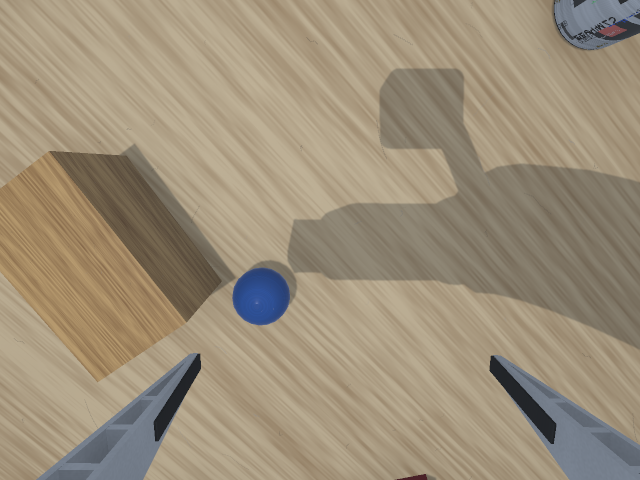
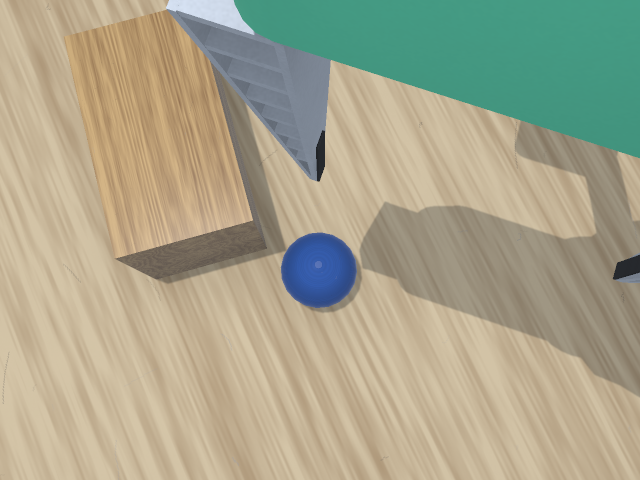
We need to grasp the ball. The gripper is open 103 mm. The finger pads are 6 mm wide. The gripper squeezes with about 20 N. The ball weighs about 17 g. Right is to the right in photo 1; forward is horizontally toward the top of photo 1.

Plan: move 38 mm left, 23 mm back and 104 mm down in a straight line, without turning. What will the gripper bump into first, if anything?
The block
